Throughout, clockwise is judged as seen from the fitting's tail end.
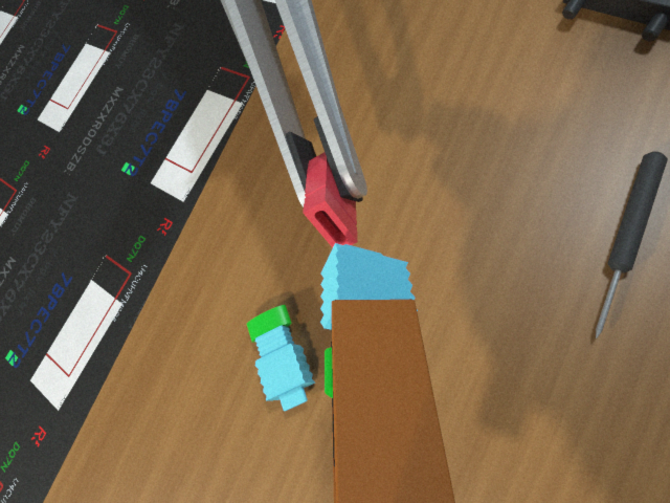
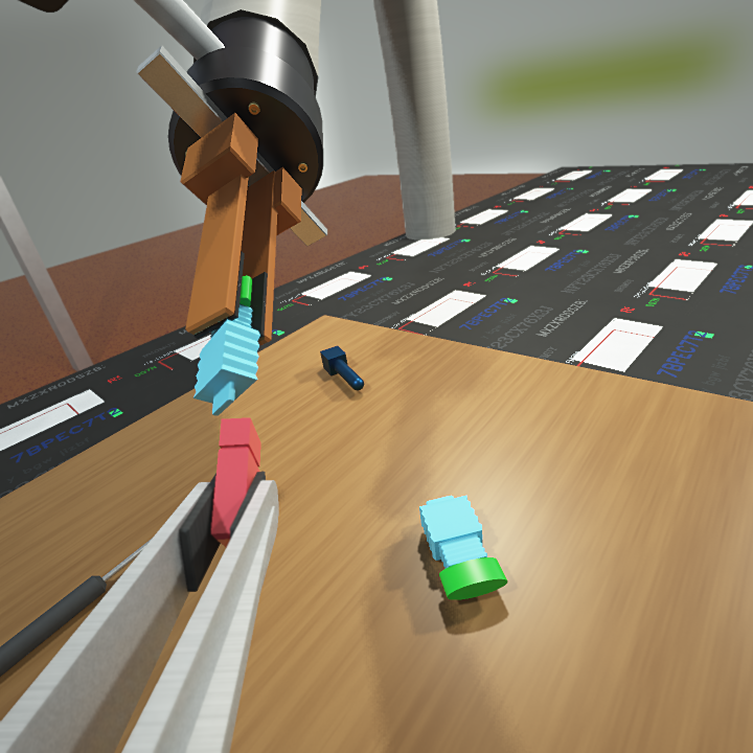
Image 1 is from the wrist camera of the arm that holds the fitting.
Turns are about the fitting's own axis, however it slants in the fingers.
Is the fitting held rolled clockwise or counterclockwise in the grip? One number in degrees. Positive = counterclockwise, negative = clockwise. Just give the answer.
-19
